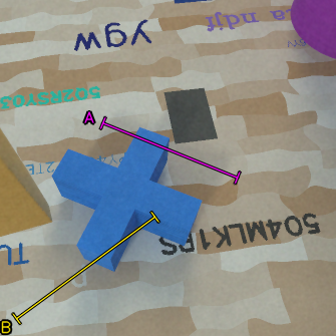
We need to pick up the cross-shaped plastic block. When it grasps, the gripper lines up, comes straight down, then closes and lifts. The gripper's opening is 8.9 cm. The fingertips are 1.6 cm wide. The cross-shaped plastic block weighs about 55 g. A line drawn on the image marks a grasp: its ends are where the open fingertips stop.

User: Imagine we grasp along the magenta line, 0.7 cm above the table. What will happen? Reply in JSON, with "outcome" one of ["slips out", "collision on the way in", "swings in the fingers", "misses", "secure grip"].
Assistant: {"outcome": "secure grip"}
